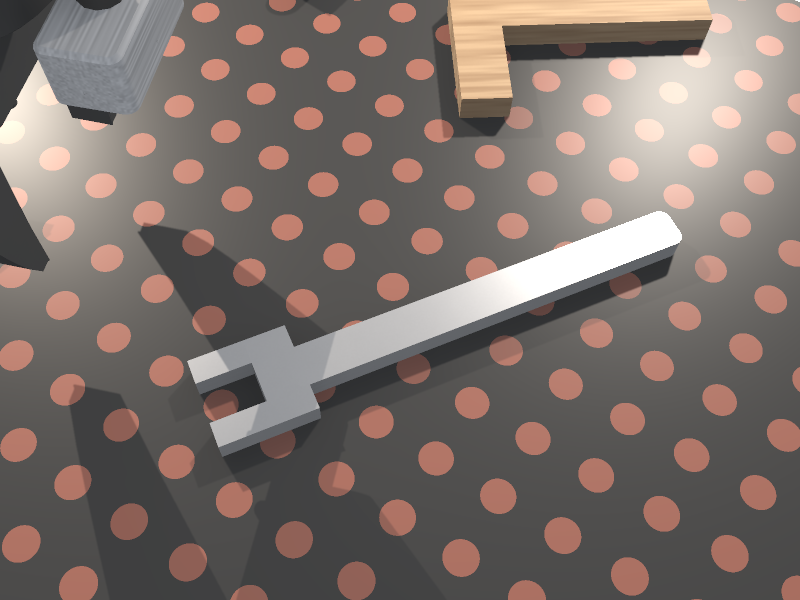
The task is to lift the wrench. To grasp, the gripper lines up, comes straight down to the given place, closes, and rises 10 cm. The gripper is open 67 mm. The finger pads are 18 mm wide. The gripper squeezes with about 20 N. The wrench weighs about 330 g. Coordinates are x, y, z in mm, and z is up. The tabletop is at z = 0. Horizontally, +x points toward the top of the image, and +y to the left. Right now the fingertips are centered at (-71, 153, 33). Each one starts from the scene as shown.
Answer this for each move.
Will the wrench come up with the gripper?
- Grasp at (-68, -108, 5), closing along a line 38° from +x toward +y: No.
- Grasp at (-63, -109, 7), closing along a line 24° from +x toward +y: No.
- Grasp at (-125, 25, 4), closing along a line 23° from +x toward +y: Yes.
